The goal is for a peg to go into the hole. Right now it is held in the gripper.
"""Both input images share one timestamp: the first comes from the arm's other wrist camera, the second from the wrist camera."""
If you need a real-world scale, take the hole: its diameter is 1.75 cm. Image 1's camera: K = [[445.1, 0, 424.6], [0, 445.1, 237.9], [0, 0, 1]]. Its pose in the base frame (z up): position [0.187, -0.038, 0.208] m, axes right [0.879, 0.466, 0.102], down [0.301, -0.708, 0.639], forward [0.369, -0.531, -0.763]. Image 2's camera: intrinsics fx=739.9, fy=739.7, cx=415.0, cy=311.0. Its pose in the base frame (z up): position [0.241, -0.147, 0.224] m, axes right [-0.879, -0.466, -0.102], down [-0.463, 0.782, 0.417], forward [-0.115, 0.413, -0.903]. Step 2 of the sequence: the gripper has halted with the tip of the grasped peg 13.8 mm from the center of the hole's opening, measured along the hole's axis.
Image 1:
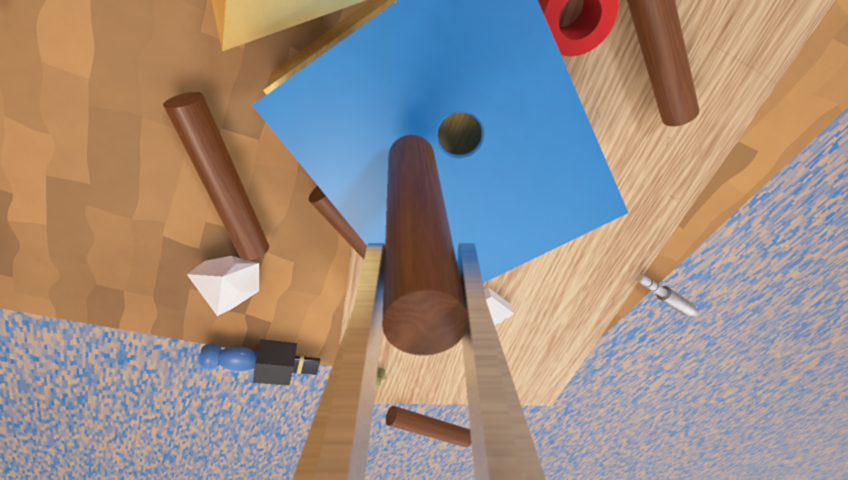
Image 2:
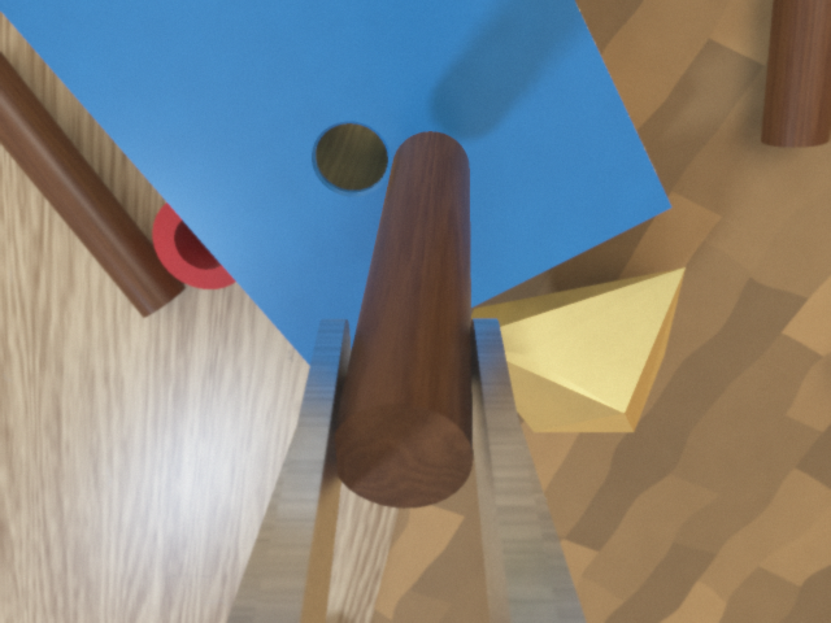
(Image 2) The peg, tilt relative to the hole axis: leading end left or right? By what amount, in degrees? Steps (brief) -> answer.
Leading end at (430, 168)
50 mm back along its center line: (418, 286)
If it were straight, that would be at (432, 287)
The difference has a component of 14.1 px left
At about 6.09 px/mm, that's 14.1 / 6.09 = 2.3 mm
Its back end leans asin(2.3 / 50) = 3° that way, so its leading end points right
Answer: Right, 3°
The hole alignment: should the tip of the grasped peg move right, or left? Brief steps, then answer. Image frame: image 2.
Leading end at (430, 168), hole at (351, 160)
Gap along the axis ≈ 13.8 mm
Pushed straight in, it lands at (430, 146)
Its miss has a component of 77.2 px right
Scale that way ≈ 4.22 px/mm
Offset = 77.2 / 4.22 = 18.3 mm
Answer: Left
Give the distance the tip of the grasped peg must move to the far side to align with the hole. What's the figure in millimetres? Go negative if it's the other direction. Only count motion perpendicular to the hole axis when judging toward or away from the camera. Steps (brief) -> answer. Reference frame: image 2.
Image 2: leading end at (430, 168), hole at (351, 160)
Image 1: leading end at (411, 157), hole at (460, 135)
Let g be the gap along the axis, d the offset away from image 2's camera, and s the offset to the right in image 2
s ≈ 18.3 mm
In image 2 it looks -2.3 mm out along the axis: 0.38 g + 0.92 d - 0.12 s = -2.3
In image 1 it looks 3.0 mm out along the axis: 0.33 g - 0.88 d - 0.36 s = 3.0
Solving: g = 13.7 mm, d = -5.8 mm
Answer: 5.8
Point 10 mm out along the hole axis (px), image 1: (462, 144)
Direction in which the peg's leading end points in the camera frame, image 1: [-0.06, -0.52, 0.85]
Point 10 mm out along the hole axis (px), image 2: (347, 176)
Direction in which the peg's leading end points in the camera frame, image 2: [0.06, -0.55, 0.84]
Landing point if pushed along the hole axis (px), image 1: (411, 144)
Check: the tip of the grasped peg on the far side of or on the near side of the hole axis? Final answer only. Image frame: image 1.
Far side
